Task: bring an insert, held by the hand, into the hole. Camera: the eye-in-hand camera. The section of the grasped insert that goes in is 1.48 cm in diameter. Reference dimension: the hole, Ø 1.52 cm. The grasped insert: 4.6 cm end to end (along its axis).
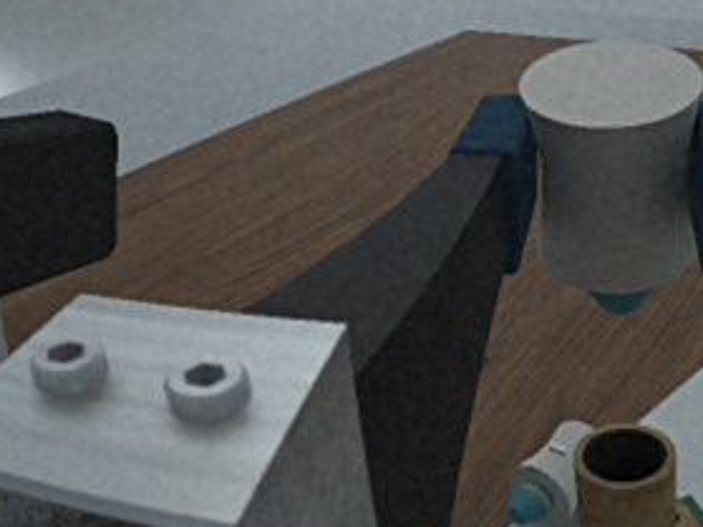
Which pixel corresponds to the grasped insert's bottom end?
(621, 299)

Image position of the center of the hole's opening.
(624, 454)

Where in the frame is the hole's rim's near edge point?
(625, 480)

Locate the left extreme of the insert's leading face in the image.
(598, 300)

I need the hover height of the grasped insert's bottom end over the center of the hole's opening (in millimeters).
30 mm

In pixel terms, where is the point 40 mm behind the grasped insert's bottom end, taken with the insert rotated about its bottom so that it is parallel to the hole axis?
(615, 94)

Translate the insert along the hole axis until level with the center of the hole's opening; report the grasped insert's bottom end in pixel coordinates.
(625, 424)

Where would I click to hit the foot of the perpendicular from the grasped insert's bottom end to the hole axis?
(619, 326)

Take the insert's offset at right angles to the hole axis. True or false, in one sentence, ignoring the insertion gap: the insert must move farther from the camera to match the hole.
False, it must not move farther from the camera.

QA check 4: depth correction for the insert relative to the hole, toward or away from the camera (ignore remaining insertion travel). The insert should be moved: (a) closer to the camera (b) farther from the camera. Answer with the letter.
a

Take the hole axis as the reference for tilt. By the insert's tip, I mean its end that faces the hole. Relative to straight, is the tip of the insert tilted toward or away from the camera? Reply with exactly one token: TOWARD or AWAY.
AWAY

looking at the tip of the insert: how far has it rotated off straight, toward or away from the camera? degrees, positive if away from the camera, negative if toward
+11.3°
